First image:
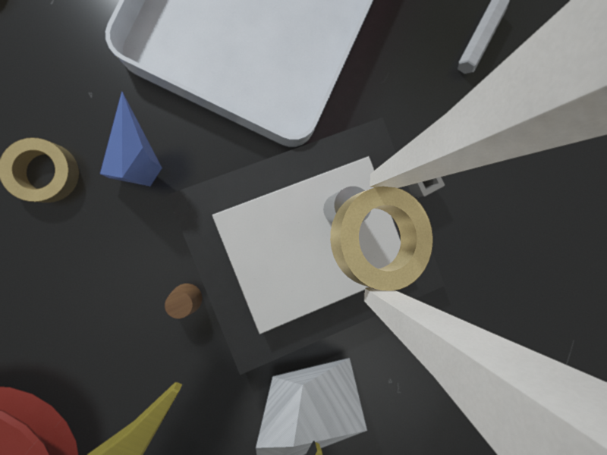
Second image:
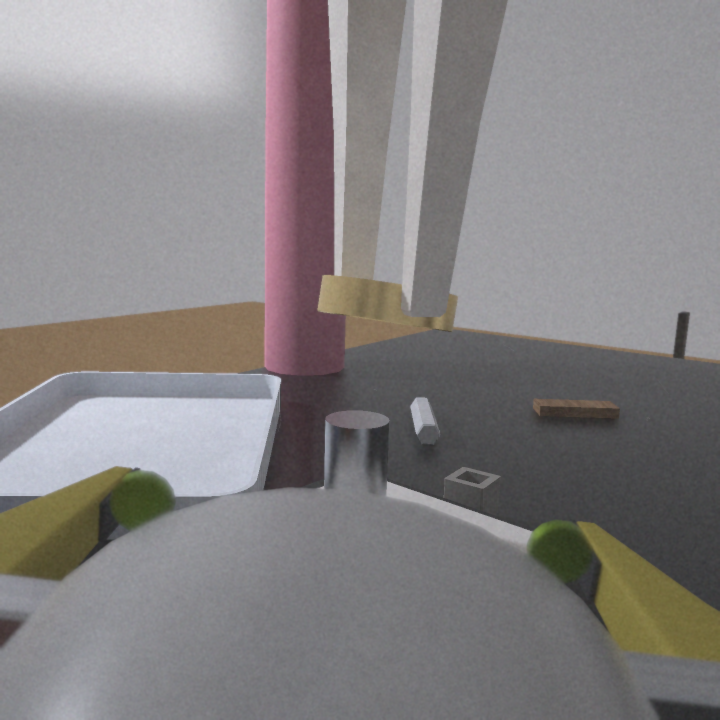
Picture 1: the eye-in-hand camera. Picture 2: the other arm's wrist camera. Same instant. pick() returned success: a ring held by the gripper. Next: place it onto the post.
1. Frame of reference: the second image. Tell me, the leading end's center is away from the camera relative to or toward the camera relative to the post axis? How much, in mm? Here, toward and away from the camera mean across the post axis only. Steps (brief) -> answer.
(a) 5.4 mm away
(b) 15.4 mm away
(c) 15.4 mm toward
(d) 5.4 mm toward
The second image: leading end at (384, 321), post at (357, 419)
The first image: leading end at (374, 238), post at (353, 205)
Let g be the gap along the axis, d the offset away from the second image's camera, and s the offset to the right in the second image
s ≈ 7.7 mm
In the second image it looks 29.7 mm out along the axis: 0.96 g + 0.29 d - 0.01 s = 29.7
In the first image it looks 16.3 mm across the axis (down is positive): -0.71 d + 0.7 s = 16.3
Solving: g = 35.7 mm, d = -15.4 mm
=> c

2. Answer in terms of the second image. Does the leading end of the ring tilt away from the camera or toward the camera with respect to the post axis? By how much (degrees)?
Toward, 8°

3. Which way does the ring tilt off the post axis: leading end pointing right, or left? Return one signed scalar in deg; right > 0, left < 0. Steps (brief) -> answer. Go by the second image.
Leading end at (384, 321)
10 mm back along its center line: (389, 289)
If it were straight, that would be at (385, 288)
The difference has a component of 4.1 px right
At about 3.32 px/mm, that's 4.1 / 3.32 = 1.2 mm
Its rear end leans asin(1.2 / 10) = 7° that way, so its leading end points left
=> -7
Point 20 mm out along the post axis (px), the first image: (364, 202)
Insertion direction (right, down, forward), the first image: [-0.10, 0.00, 0.99]
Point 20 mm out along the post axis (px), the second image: (359, 361)
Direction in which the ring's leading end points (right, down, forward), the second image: [-0.15, 0.99, 0.06]
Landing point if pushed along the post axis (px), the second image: (380, 434)
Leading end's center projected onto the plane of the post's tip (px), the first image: (351, 236)

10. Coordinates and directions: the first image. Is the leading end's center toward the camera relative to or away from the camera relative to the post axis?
Toward

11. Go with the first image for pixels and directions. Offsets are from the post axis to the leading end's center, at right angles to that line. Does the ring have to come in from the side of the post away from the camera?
No
